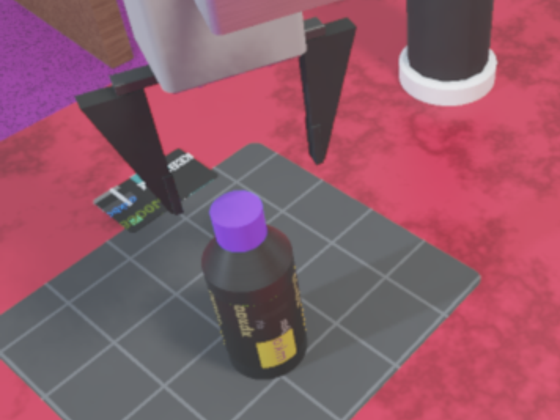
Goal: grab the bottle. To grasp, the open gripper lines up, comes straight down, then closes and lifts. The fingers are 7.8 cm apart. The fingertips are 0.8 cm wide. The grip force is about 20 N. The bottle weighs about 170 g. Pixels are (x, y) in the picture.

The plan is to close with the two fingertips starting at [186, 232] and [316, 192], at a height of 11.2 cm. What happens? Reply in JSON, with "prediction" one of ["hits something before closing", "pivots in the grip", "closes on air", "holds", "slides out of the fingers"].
{"prediction": "slides out of the fingers"}
